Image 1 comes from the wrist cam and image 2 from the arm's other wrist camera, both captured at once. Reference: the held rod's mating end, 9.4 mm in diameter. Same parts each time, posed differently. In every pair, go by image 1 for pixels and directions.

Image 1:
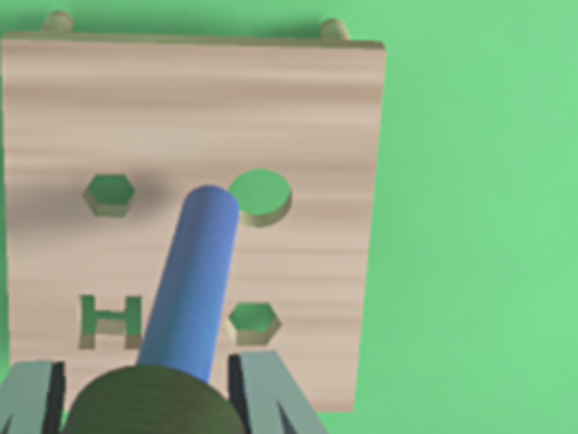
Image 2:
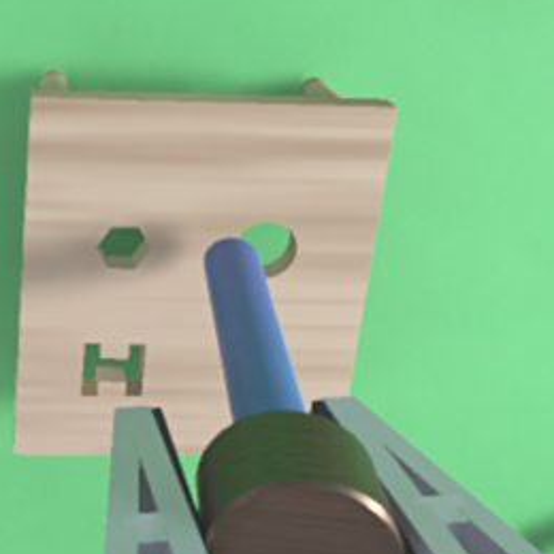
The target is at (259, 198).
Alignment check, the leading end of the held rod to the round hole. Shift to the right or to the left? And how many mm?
Right, 8.0 mm

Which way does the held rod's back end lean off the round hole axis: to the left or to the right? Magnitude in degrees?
Left, 8 deg

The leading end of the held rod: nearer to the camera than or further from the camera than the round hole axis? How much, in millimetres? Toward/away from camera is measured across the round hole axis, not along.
Nearer, 2.9 mm
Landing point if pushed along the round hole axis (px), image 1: (211, 186)

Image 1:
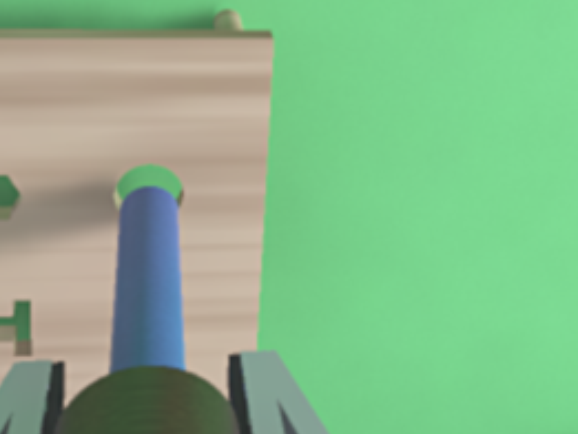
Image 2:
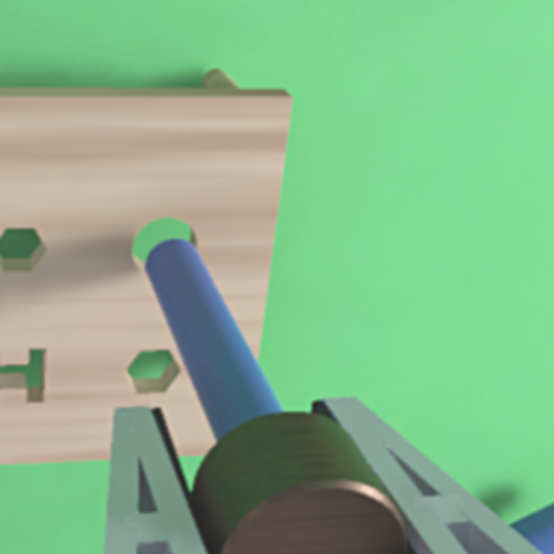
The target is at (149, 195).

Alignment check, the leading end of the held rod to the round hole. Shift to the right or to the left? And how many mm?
0.0 mm

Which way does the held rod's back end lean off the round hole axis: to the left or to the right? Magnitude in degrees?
0 deg

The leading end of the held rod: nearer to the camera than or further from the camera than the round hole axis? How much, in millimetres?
0.0 mm
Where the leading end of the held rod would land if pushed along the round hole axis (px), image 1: (149, 195)

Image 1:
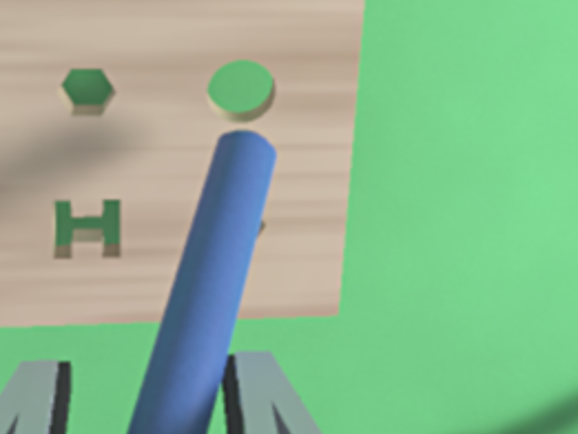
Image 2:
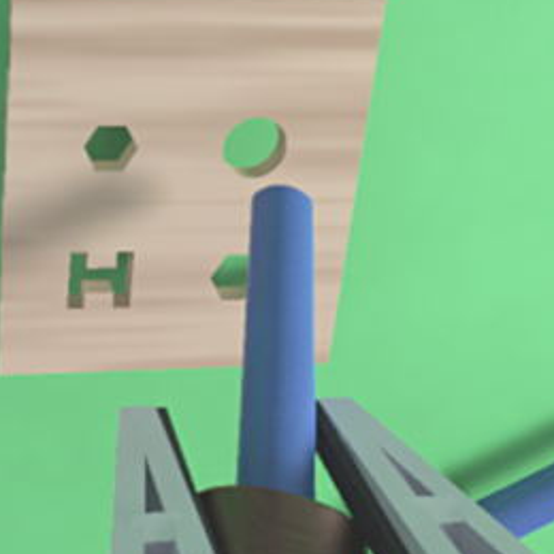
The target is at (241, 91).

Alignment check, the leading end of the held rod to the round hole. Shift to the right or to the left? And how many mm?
Right, 0.6 mm

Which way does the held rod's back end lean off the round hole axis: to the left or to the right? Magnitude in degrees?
Left, 24 deg

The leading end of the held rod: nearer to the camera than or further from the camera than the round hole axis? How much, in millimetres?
Further, 2.4 mm
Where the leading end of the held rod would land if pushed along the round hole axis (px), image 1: (240, 105)

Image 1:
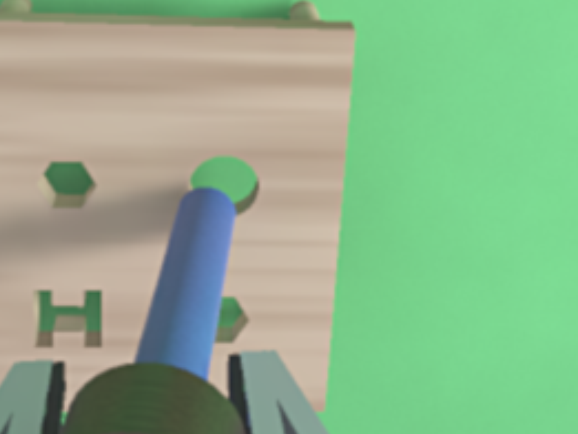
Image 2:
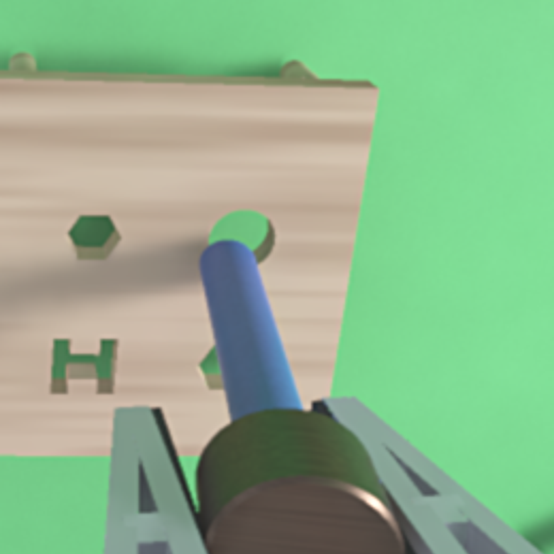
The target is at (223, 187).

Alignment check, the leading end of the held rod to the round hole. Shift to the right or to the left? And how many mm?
Right, 2.7 mm

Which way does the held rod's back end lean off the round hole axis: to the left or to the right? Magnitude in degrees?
Left, 7 deg

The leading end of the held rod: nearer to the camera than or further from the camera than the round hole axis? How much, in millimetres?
Further, 3.4 mm
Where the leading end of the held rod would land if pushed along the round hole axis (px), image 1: (207, 206)

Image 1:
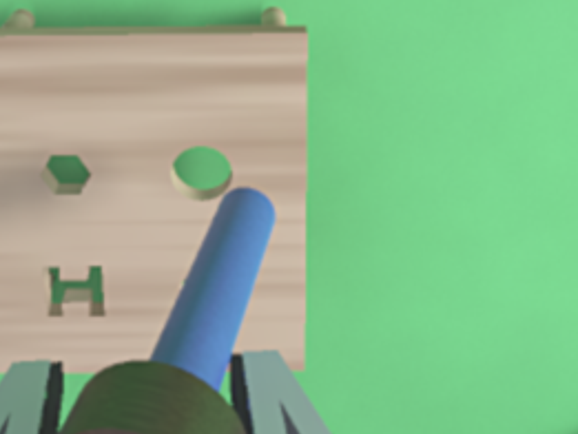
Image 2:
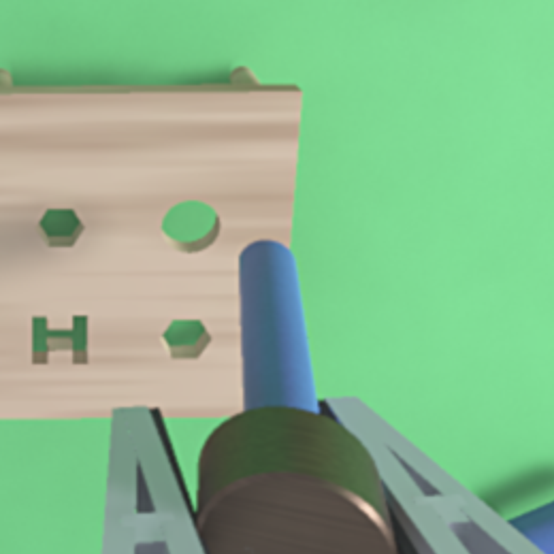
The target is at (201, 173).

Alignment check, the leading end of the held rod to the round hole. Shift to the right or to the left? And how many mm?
Left, 8.5 mm

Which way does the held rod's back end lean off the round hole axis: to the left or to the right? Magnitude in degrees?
Left, 12 deg

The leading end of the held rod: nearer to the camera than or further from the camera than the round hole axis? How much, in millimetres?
Nearer, 5.9 mm
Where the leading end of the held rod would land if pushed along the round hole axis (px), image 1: (248, 147)

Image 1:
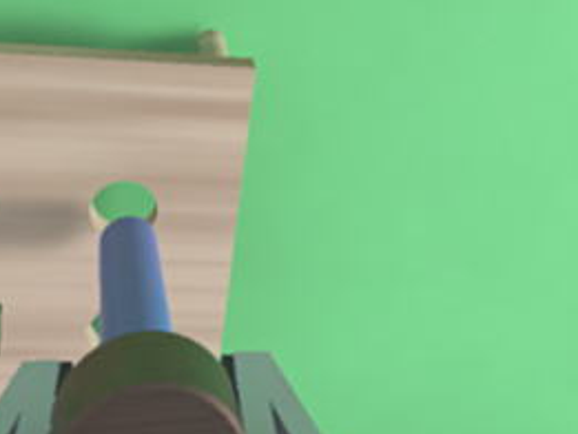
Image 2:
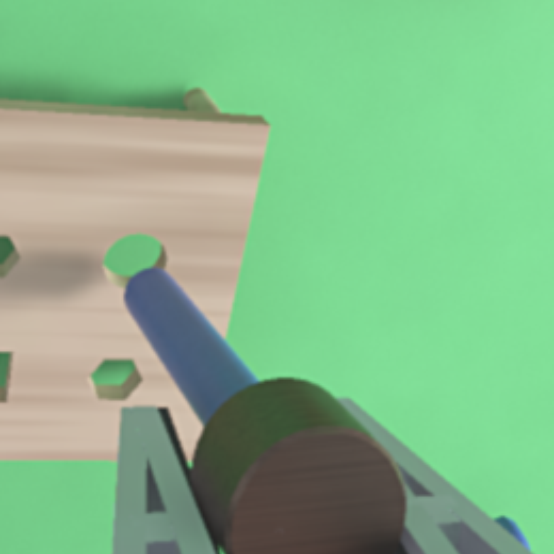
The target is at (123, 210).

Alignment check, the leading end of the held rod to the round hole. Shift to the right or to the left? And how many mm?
Left, 0.9 mm

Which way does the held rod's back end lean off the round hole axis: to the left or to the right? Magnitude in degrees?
Right, 3 deg

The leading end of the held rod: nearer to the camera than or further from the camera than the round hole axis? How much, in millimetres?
Further, 1.2 mm
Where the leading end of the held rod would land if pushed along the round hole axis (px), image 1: (128, 216)
